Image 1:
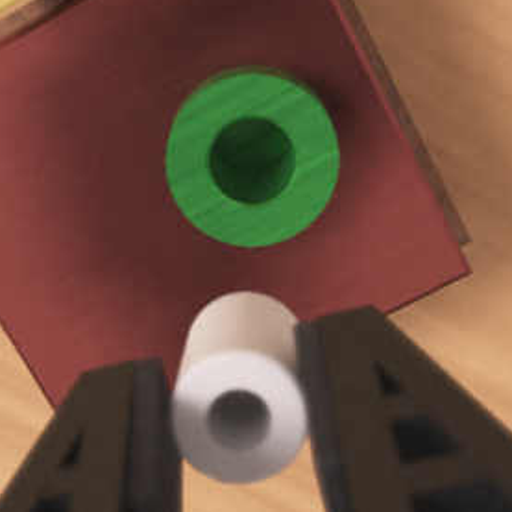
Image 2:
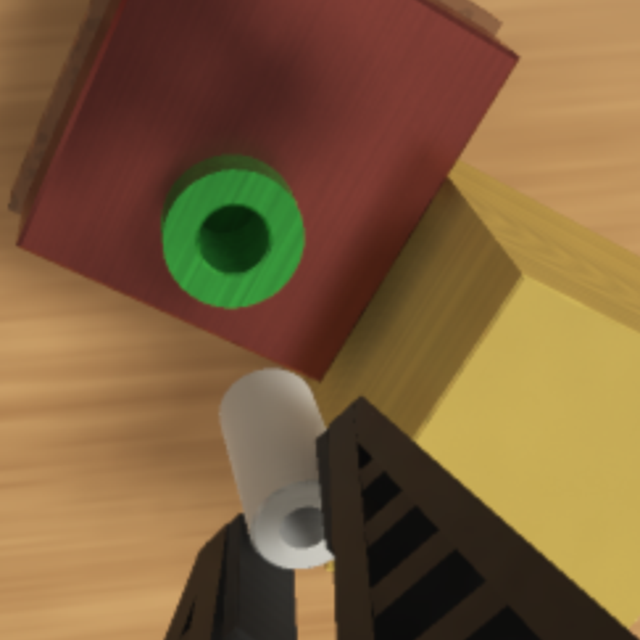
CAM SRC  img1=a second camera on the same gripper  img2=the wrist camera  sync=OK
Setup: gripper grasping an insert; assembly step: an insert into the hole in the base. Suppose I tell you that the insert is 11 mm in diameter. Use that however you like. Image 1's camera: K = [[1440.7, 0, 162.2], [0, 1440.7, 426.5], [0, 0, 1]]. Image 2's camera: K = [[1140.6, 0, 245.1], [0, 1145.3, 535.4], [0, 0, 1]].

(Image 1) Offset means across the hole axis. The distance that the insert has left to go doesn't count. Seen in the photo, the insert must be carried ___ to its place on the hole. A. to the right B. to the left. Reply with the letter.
A
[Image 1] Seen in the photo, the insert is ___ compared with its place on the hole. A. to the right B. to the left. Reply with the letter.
B
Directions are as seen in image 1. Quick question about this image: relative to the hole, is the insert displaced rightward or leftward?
It's displaced leftward.
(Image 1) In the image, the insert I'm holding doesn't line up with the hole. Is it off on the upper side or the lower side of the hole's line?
lower
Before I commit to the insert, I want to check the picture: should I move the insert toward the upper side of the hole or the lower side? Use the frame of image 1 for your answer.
Move it toward the upper side in the picture.
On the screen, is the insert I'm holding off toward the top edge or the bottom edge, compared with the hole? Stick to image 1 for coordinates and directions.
bottom
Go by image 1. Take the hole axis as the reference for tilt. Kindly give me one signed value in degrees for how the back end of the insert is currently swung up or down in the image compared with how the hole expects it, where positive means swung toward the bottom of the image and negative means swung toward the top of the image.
-4°
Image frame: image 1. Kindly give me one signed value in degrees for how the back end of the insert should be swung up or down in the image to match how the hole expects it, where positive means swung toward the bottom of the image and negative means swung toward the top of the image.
+4°
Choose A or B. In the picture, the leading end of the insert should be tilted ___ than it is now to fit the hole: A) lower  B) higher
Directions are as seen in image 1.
B
